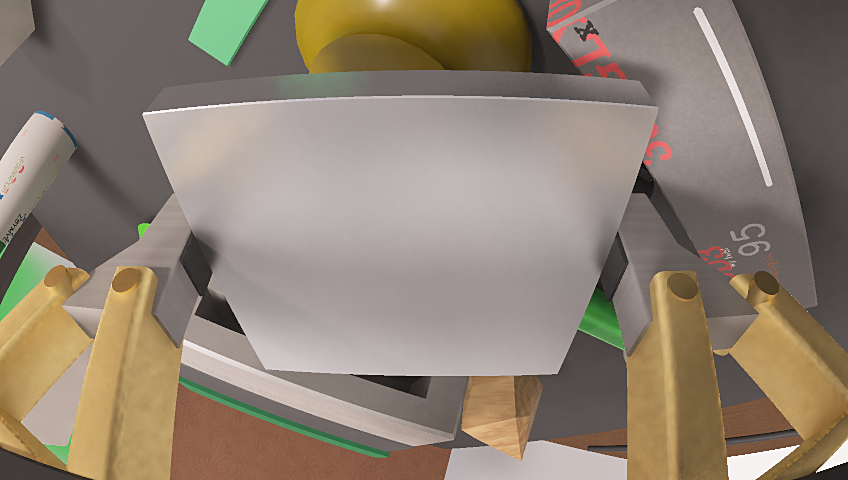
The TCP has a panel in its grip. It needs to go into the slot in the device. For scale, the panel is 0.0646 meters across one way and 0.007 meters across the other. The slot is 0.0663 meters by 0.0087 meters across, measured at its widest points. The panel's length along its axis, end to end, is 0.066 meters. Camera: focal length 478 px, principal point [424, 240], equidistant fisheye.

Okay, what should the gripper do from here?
Tilt the panel's back end 15° right and 17° toward the bottom of the picture, pivoting on its leading end. Turn it 12° clockwise, as seen from its back end. Shift the panel 20.6 mm left and 8.2 mm toward the top of the picture. Then slide it straight in.
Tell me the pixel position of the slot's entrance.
[313, 344]
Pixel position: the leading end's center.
[409, 362]
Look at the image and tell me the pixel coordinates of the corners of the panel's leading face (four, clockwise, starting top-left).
[271, 343], [553, 347], [557, 374], [265, 369]
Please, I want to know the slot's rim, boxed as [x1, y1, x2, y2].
[194, 286, 433, 399]
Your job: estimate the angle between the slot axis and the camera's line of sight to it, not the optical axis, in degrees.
14°
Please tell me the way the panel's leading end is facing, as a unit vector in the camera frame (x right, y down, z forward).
[0.01, 0.69, 0.73]
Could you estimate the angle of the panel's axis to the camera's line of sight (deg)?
29°
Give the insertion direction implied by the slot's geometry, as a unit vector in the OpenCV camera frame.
[-0.26, 0.44, 0.86]
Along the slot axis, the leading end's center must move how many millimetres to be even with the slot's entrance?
Hard to tell when looking along the axis: about 23 to 37 mm. A side view would settle it.
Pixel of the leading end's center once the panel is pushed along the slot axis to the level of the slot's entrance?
[388, 380]
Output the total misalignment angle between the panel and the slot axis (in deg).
23°
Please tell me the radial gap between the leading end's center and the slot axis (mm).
22.2 mm
